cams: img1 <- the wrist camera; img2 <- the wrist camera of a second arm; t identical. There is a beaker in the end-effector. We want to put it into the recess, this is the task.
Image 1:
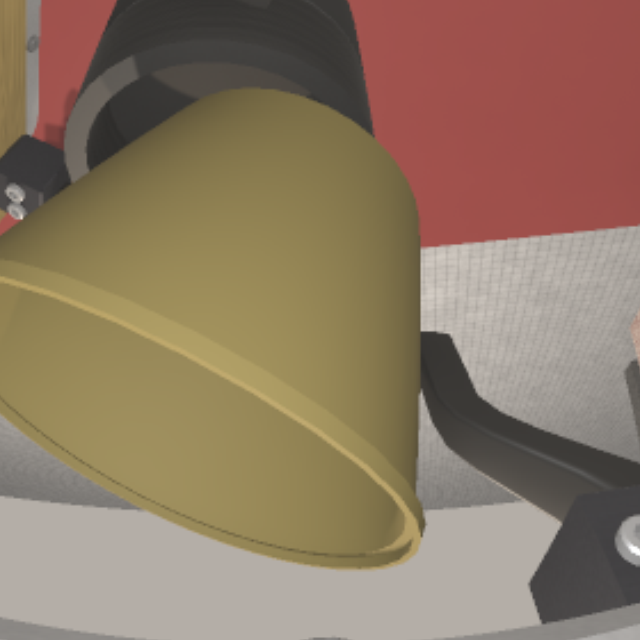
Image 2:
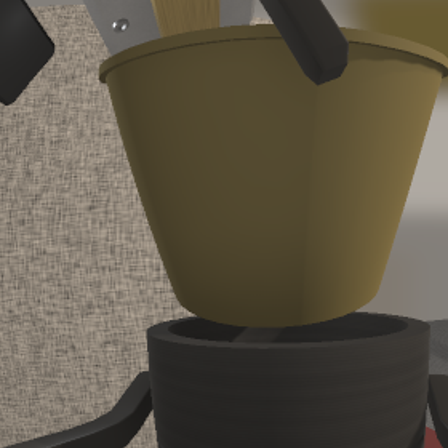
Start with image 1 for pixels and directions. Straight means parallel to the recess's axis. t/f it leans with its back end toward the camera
true

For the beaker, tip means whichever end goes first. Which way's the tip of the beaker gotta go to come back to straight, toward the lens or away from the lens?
Toward

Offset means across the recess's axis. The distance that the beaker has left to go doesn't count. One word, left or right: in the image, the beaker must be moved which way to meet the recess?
left

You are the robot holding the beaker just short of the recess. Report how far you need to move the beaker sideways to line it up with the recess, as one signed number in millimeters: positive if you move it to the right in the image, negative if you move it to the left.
-12.8 mm

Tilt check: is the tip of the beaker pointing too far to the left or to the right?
right

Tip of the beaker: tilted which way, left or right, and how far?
20° to the right

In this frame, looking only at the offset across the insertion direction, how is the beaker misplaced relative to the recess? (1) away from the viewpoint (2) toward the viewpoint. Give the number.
2

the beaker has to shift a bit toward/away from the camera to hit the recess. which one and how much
away, 1.7 mm
